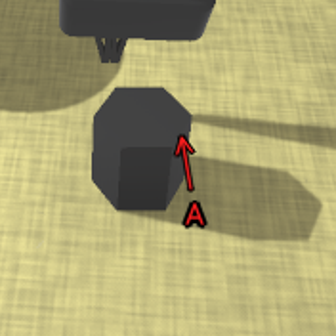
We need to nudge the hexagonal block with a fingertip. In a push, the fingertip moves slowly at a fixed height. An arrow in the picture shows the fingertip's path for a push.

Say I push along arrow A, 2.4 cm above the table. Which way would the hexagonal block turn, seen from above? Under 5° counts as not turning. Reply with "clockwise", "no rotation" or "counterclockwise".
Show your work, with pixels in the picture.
The push goes from (190, 189) to (181, 137).
In the picture, it goes mostly up.
The center of mass is at (140, 148). Projected to the push's height, it's at (141, 135).
The push's line passes right of the center of mass.
Pushing up, right of the center of mass, turns it counterclockwise.
Answer: counterclockwise
